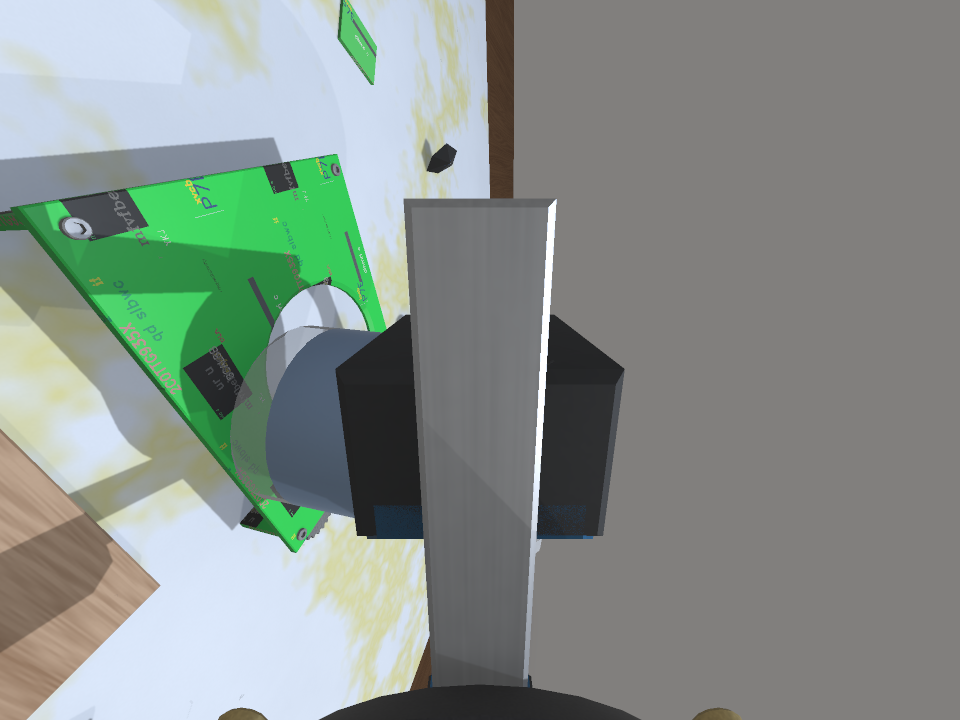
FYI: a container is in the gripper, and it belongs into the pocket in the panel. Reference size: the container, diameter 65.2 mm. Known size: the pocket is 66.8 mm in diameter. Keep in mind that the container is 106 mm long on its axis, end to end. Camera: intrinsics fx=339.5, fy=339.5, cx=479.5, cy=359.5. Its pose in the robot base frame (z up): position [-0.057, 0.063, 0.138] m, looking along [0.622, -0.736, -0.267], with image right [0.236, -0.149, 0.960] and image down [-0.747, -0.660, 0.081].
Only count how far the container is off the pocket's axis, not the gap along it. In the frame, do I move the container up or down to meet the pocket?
up
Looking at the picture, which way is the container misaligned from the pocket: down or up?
Down
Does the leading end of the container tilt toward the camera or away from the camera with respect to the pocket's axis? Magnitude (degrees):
Toward, 4 degrees
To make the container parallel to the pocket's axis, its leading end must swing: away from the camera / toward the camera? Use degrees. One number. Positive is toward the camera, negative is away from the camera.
-4
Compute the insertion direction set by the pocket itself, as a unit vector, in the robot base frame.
[0.00, 0.00, -1.00]
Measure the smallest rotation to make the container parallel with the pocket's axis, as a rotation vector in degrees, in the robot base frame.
[-4, -2, 0]
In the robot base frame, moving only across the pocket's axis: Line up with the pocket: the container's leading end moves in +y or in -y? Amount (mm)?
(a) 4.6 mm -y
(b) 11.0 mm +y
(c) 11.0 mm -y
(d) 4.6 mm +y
a
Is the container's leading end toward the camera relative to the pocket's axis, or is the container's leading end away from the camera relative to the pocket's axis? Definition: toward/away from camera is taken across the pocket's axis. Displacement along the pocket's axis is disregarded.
Toward
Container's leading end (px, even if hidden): x=303, y=409
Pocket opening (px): x=332, y=359
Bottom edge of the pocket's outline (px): x=320, y=433
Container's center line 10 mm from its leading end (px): x=326, y=412
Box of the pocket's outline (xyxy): [269, 284, 374, 433]
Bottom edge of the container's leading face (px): x=287, y=490
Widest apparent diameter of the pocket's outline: 150 px
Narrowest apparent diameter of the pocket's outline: 104 px
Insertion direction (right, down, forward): [-0.96, -0.08, 0.27]
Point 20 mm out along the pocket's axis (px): x=371, y=363
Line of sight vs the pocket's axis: 51 degrees
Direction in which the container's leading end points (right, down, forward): [-0.98, -0.11, 0.19]
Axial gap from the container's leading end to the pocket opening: 6.5 mm
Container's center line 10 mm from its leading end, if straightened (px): x=325, y=412
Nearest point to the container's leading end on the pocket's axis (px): x=345, y=360
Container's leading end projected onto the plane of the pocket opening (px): x=289, y=407
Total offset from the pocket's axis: 29.5 mm
